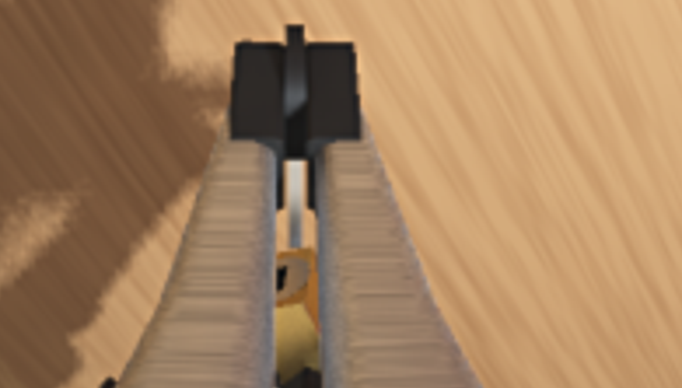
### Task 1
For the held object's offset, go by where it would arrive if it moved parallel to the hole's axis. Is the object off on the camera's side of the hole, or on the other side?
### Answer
the other side

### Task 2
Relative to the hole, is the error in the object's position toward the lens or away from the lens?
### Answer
Away from the lens

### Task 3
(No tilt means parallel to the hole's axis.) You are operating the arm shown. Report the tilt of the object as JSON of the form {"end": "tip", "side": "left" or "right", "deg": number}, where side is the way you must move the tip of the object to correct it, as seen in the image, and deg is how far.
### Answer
{"end": "tip", "side": "right", "deg": 17}

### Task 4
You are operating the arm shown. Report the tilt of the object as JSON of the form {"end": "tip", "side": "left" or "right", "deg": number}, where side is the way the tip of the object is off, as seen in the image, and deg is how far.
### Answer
{"end": "tip", "side": "left", "deg": 17}

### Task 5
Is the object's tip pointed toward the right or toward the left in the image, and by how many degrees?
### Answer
Toward the left, 17°

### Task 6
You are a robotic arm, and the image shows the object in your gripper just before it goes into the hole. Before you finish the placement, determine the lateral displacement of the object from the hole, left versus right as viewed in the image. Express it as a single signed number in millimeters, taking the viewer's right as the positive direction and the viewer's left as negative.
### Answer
+6 mm

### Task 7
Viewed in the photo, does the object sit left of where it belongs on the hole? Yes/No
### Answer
No

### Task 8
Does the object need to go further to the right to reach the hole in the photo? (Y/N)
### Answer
N

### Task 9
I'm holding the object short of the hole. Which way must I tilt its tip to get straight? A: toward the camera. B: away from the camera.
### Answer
A

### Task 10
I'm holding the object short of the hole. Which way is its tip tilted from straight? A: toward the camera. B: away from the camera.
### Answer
B

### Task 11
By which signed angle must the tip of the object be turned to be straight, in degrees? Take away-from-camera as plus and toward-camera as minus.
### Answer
-14°
